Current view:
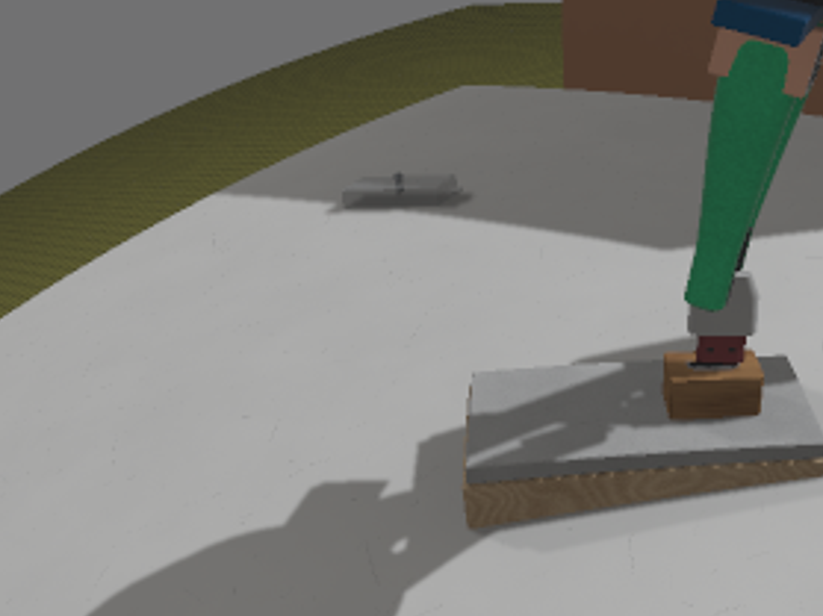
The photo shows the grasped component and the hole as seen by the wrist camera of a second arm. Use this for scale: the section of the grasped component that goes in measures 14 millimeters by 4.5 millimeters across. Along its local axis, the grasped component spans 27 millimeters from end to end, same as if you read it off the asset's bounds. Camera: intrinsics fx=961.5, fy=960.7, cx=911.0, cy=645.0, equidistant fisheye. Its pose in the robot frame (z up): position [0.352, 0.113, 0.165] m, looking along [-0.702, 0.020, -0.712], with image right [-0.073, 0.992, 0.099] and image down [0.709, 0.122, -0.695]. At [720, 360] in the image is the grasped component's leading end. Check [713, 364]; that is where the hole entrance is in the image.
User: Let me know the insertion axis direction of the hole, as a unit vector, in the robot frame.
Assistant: [0.03, -0.08, -1.00]

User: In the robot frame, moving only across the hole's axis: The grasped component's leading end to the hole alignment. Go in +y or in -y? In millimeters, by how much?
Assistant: -y, 1.9 mm

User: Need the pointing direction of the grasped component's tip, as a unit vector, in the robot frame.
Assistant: [0.17, -0.02, -0.99]

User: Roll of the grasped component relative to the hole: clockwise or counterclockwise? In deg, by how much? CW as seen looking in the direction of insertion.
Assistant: Unclear from this view: probably between 17.0° clockwise and 12.0° counterclockwise. A closer look or another angle would help.

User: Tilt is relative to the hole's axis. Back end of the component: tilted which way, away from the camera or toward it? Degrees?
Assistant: Away from the camera, 8.2°

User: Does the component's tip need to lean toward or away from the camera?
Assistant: It needs to lean away from the camera.

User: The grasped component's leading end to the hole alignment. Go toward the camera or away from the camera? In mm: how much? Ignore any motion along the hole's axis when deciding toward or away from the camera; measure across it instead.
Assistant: toward, 0.1 mm

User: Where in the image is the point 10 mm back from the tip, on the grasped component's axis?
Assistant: [722, 328]

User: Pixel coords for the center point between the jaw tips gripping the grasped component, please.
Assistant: [712, 290]

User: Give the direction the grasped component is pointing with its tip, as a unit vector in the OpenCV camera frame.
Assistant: [-0.13, 0.80, 0.58]

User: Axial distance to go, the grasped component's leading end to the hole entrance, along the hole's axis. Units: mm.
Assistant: 1.4 mm

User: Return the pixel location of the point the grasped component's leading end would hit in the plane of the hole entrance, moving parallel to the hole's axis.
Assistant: [720, 365]
